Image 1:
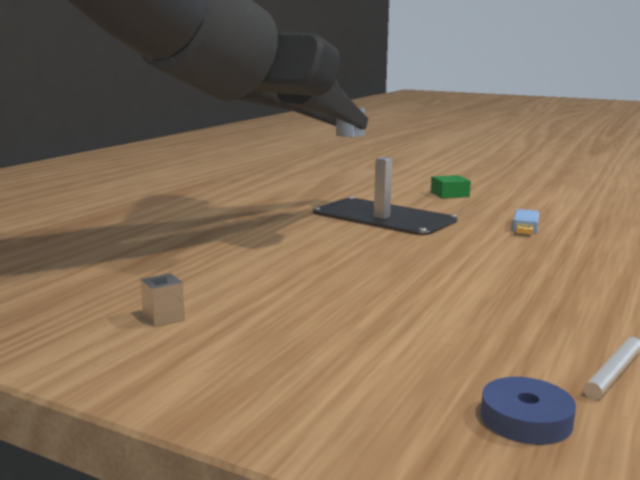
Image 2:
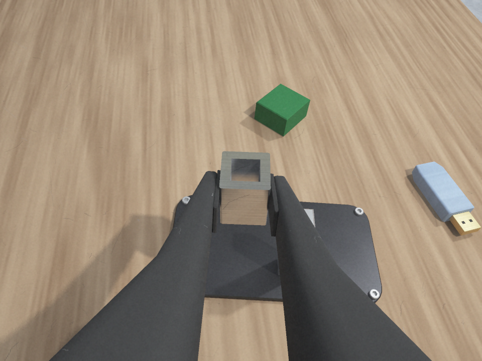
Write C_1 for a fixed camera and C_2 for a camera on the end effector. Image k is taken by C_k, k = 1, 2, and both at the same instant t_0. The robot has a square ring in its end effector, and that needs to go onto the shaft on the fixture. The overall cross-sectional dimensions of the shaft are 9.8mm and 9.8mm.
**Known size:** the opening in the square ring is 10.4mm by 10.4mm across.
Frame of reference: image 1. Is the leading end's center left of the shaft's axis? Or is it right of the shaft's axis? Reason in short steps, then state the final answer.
Leading end at [350, 135], shaft at [383, 158]
Gap along the axis ≈ 16.2 mm
Pushed straight on, it lands at [350, 155]
Its miss has a component of 33.8 px left
Scale that way ≈ 1.25 px/mm
Offset = 33.8 / 1.25 = 27.0 mm
Answer: left
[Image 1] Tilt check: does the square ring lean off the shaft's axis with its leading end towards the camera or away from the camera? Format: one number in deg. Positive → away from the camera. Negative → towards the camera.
-2
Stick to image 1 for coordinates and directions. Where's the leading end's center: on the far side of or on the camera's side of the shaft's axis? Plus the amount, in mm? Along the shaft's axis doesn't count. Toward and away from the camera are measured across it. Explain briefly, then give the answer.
Image 1: leading end at [350, 135], shaft at [383, 158]
Image 2: leading end at [243, 206], shaft at [303, 216]
Let g be the gap along the axis, d the offset away from image 1's camera, and s the offset to the right in image 1
s ≈ -27.1 mm
In image 1 it looks 17.2 mm out along the axis: 0.98 g + 0.18 d = 17.2
In image 2 it looks -23.2 mm across the axis (right is positive): -0.79 d + 0.62 s = -23.2
Solving: g = 16.1 mm, d = 8.1 mm
Answer: 8.1 mm to the far side
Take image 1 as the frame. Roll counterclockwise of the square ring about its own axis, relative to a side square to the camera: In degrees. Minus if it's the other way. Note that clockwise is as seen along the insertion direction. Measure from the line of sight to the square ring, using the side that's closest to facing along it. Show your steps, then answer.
Across its leading end, its midline runs from [341, 135] to [359, 136]
Square to the camera, that would run from [339, 136] to [361, 135]
So it's rolled about 35° clockwise
Answer: -35
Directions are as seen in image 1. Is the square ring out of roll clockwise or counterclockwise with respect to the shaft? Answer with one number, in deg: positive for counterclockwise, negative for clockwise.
0
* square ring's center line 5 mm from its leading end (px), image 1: [350, 129]
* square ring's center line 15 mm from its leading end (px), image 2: [245, 182]
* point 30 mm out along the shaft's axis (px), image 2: [318, 173]
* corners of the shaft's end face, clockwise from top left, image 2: [293, 208], [312, 209], [313, 225], [294, 224]
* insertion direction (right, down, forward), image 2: [-0.07, 0.63, 0.78]
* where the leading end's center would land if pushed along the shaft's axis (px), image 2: [241, 228]
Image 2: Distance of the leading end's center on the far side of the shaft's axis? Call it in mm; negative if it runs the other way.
-13.5
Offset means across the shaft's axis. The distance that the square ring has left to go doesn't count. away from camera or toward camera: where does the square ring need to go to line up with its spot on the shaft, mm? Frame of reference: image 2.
away from camera, 13.5 mm
